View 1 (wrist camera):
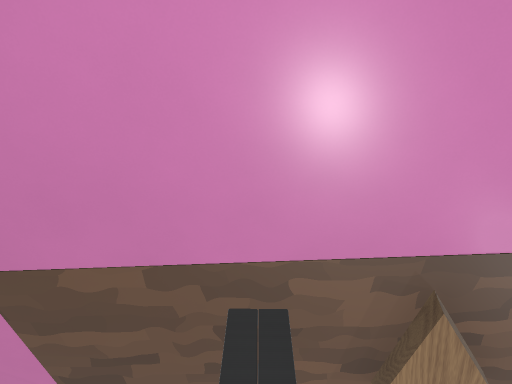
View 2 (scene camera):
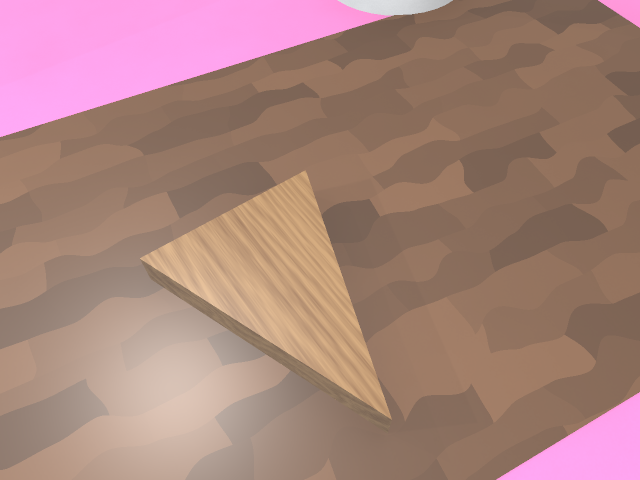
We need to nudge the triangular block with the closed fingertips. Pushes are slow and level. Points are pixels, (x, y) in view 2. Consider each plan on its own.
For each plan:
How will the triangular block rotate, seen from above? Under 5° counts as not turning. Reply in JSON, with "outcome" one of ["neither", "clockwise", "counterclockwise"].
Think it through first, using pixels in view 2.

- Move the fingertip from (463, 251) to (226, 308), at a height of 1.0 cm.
Center of mass: (274, 279)
Looking along the push, its line passes 0.9 cm left of the center of mass.
Pushing on the left turns it clockwise.
Answer: {"outcome": "clockwise"}

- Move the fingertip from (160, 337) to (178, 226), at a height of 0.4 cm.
Center of mass: (274, 279)
Looking along the push, its line passes 4.0 cm left of the center of mass.
Pushing on the left turns it clockwise.
Answer: {"outcome": "clockwise"}

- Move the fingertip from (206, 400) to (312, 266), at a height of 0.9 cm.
Center of mass: (274, 279)
Looking along the push, its line passes 0.9 cm right of the center of mass.
Pushing on the right turns it counterclockwise.
Answer: {"outcome": "counterclockwise"}

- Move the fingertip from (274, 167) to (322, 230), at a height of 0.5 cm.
Center of mass: (274, 279)
Looking along the push, its line passes 2.7 cm left of the center of mass.
Pushing on the left turns it clockwise.
Answer: {"outcome": "clockwise"}
